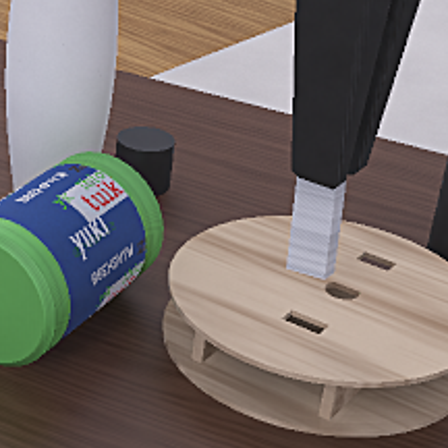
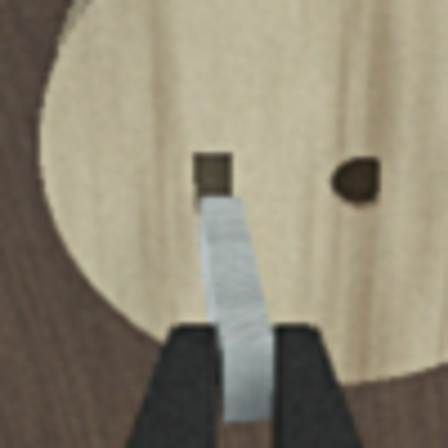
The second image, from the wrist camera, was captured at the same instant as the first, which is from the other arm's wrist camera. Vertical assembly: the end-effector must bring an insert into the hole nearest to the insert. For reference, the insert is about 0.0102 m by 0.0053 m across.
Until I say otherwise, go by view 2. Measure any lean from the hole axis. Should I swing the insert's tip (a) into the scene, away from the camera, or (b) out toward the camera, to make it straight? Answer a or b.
b
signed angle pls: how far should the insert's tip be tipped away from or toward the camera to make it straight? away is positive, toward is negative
-6.0°
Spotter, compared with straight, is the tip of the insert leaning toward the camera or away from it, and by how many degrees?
Away from the camera, 6.0°
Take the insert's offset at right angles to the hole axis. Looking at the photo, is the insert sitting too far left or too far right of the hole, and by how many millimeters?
Too far right, 1 mm
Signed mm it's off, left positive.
-1 mm
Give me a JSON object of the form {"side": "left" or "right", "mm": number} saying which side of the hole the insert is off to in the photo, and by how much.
{"side": "right", "mm": 1}
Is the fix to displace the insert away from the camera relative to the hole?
Yes
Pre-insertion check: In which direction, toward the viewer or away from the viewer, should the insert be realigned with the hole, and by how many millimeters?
Away from the viewer, 2 mm
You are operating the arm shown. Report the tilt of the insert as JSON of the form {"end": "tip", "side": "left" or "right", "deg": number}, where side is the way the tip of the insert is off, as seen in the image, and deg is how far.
{"end": "tip", "side": "left", "deg": 5.9}
